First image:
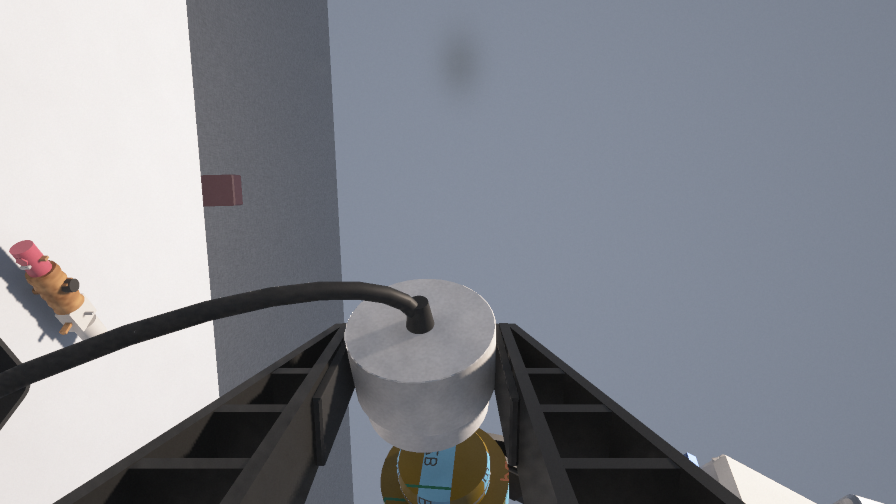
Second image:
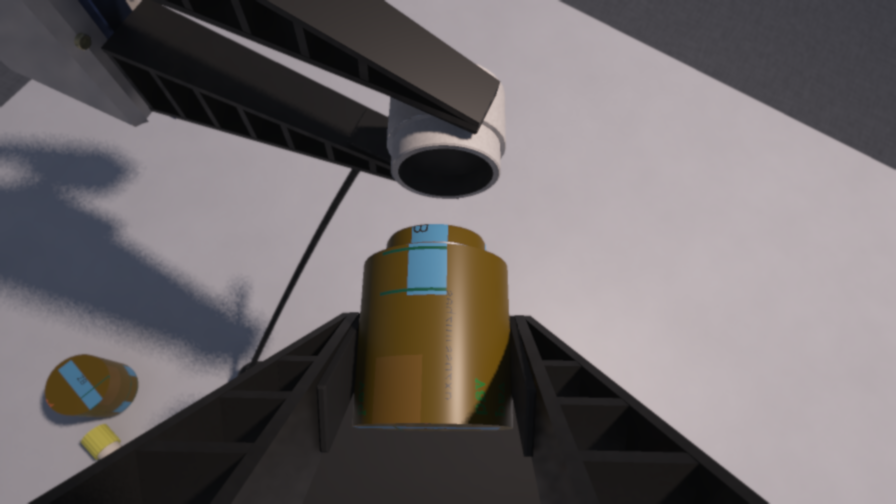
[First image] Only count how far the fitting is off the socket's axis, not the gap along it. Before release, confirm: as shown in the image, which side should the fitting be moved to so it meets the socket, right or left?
Left
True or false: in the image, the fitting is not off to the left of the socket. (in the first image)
True
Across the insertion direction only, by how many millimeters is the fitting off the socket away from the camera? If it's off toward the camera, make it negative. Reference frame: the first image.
-2 mm
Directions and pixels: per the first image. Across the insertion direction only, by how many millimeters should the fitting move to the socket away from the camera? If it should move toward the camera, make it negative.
+2 mm
